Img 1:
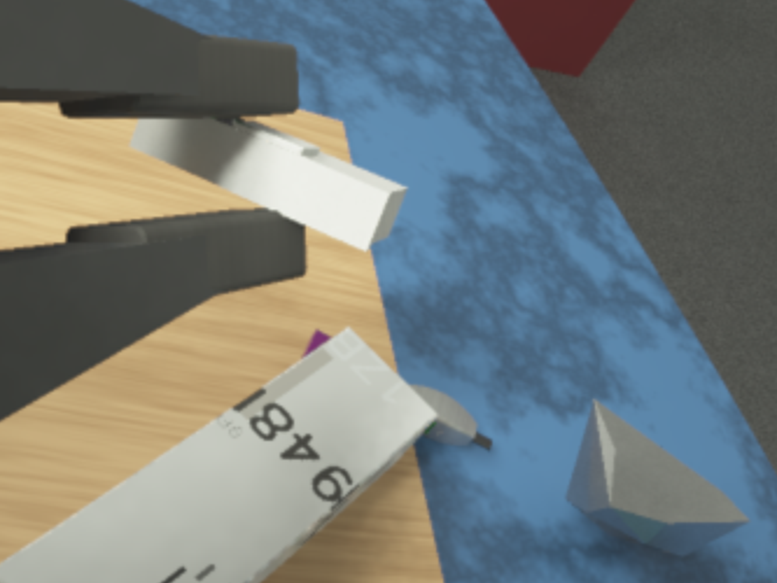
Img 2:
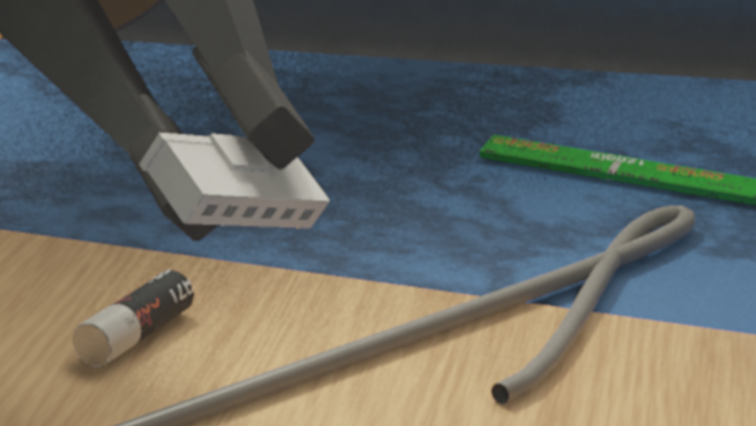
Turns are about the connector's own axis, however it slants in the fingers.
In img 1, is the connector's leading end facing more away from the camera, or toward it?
Away
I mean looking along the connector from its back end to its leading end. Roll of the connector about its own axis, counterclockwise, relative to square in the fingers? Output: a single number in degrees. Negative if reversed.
-24.8
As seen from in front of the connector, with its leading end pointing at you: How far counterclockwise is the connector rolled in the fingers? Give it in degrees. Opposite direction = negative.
24.8
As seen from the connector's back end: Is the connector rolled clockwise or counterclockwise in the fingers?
Clockwise
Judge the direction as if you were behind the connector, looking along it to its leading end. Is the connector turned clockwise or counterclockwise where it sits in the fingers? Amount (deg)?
24.8 degrees clockwise
